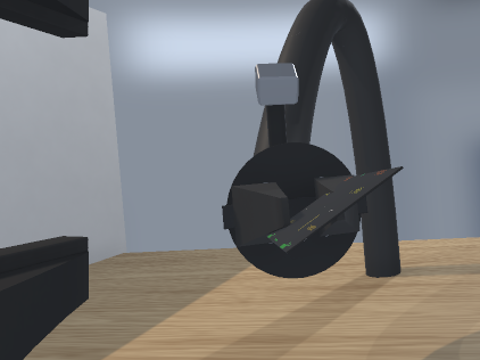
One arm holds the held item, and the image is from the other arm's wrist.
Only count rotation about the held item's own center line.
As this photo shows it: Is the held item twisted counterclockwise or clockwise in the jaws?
Counterclockwise
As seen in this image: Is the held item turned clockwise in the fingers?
No
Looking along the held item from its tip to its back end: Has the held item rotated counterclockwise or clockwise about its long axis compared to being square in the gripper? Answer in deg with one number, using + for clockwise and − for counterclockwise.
-29
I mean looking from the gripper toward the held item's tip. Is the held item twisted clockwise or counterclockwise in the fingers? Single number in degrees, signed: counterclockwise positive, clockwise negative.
-29
